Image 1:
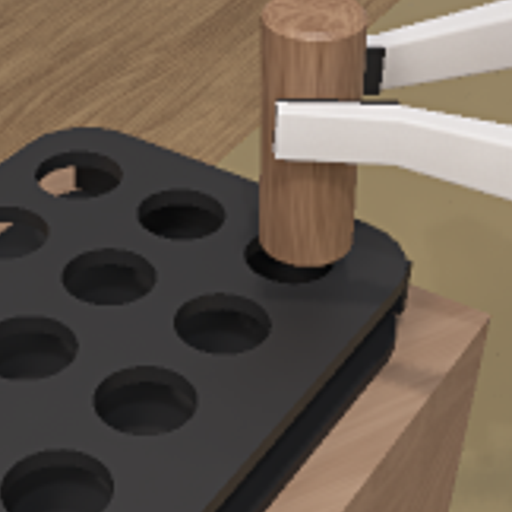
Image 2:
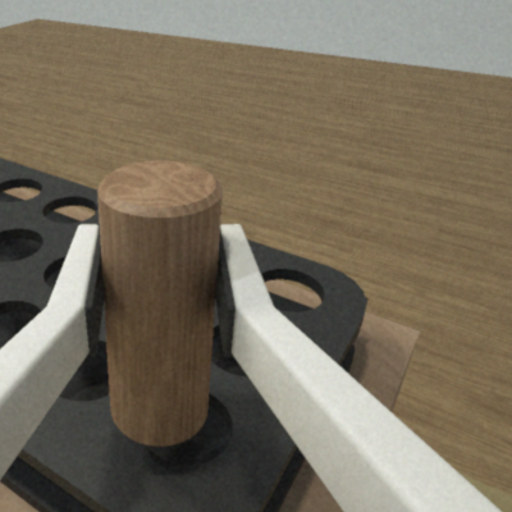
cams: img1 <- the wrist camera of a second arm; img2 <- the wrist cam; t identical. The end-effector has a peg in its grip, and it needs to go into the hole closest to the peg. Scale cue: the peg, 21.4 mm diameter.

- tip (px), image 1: [305, 242]
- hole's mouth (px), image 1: [289, 256]
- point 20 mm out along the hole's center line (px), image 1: [295, 182]
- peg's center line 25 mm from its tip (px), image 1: [309, 145]
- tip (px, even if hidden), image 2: [159, 409]
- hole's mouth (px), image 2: [186, 423]
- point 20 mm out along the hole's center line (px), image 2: [188, 361]
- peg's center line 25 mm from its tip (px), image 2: [159, 320]
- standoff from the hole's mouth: 8.2 mm
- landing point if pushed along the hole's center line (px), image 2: [159, 433]
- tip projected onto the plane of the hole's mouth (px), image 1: [303, 272]
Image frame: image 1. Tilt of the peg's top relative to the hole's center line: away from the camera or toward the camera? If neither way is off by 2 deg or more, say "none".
none
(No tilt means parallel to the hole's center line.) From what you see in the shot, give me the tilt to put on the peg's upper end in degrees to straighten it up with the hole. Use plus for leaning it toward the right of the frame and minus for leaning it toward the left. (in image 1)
2.2°
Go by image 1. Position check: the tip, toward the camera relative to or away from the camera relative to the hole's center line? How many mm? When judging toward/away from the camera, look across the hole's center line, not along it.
5.9 mm toward
